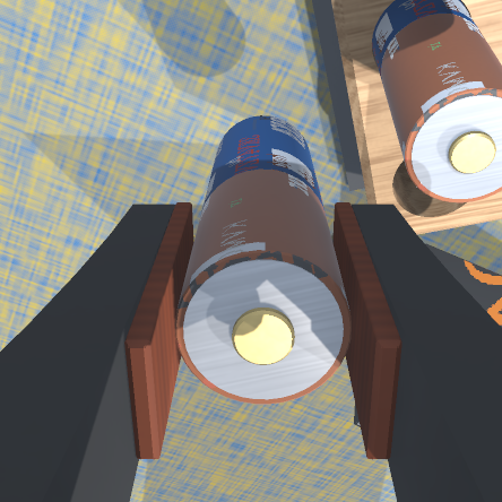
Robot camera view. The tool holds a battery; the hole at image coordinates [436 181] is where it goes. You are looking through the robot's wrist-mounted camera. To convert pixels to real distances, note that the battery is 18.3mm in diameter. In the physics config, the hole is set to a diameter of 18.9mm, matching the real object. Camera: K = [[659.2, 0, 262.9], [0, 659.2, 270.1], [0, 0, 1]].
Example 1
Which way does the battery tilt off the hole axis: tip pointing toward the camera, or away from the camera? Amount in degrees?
Away, 15°

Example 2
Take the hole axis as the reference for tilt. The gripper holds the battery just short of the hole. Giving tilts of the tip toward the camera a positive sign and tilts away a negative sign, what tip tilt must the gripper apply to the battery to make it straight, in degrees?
+15°

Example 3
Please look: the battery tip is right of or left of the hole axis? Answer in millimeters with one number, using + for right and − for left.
-33.8

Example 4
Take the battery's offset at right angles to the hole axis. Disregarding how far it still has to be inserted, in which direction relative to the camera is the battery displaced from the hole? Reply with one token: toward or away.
toward

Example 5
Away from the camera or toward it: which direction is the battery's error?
Toward the camera.
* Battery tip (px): (263, 162)
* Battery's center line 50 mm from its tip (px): (263, 272)
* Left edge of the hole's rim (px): (392, 189)
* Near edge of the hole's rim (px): (433, 144)
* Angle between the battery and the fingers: 0°
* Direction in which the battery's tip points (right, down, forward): [0.00, -0.42, 0.91]
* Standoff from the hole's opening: 13.0 mm
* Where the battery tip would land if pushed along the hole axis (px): (264, 130)
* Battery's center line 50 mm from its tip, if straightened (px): (256, 355)
